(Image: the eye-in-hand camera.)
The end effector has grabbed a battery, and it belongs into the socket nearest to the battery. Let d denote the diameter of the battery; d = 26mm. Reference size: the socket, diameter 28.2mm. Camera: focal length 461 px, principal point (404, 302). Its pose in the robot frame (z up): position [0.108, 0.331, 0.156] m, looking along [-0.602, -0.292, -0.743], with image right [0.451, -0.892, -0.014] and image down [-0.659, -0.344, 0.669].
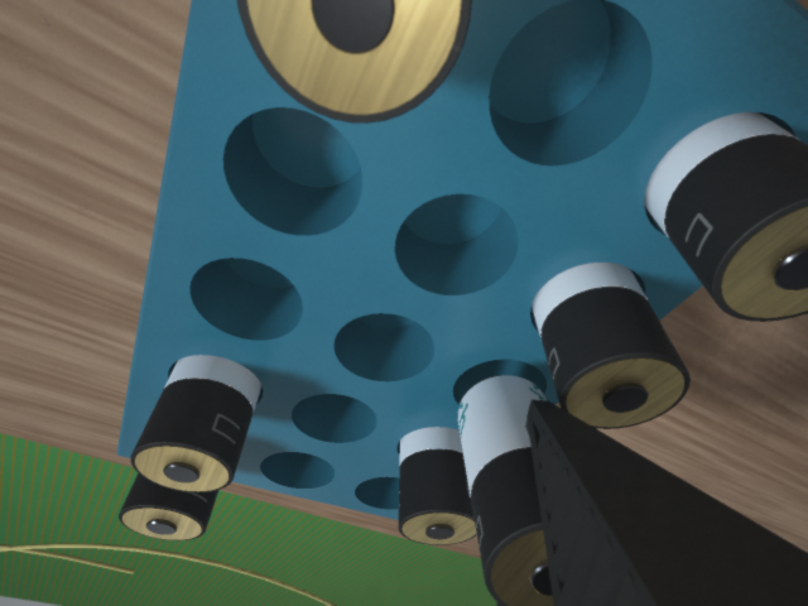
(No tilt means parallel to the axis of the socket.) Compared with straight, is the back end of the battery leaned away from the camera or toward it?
Toward the camera
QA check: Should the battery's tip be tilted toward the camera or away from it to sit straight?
The tip should be tilted 19° toward the camera.
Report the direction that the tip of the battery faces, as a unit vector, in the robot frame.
[-0.30, -0.14, -0.94]
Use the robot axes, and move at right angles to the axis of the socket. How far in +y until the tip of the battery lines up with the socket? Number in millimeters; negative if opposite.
-1
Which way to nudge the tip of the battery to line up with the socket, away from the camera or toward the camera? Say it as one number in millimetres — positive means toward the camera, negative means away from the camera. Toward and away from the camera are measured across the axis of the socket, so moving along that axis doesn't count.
-1
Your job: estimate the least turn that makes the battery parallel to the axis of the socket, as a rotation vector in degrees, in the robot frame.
[8, -18, 0]
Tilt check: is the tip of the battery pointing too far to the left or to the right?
left
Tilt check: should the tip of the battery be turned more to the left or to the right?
right
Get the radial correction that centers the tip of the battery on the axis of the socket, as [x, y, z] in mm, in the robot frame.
[-0.5, -0.8, 0.0]
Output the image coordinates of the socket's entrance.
(499, 389)
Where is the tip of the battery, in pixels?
(502, 413)
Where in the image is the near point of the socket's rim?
(494, 360)
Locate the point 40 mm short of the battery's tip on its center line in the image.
(539, 529)
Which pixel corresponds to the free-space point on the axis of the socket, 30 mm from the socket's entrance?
(515, 484)
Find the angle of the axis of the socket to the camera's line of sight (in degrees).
53°
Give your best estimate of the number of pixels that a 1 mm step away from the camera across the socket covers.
2.0
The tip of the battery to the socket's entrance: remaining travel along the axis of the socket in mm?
9 mm
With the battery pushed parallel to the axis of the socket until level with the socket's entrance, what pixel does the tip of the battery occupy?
(498, 388)
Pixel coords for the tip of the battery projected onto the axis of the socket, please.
(503, 415)
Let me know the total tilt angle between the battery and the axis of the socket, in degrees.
20°
